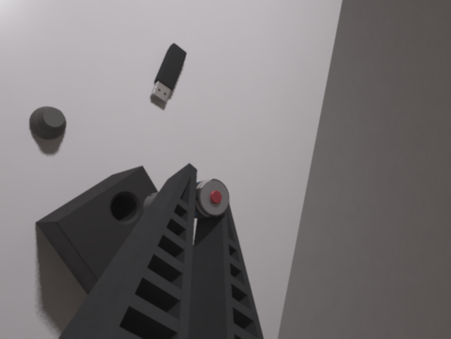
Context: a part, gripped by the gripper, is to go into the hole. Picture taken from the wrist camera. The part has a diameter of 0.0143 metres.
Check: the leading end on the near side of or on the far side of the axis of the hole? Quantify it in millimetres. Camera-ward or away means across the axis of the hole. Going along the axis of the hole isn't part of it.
4.3 mm to the far side
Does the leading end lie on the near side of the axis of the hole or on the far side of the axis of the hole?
far side
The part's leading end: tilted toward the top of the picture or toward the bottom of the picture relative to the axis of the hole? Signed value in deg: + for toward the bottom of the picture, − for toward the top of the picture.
2
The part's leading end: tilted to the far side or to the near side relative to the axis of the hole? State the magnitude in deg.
3 degrees to the far side
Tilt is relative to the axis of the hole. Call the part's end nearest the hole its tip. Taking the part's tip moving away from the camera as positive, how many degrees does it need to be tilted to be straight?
-3°
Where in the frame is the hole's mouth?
(125, 207)
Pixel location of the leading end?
(156, 207)
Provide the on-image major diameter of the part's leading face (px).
29
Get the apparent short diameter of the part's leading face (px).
27
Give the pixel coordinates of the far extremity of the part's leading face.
(169, 206)
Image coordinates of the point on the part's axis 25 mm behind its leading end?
(181, 203)
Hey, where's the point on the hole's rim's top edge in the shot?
(124, 193)
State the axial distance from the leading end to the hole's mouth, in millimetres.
27.2
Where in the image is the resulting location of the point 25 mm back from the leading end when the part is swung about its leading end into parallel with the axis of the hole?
(184, 204)
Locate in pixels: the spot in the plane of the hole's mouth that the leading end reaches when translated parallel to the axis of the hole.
(132, 209)
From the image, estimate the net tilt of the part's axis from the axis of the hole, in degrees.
3
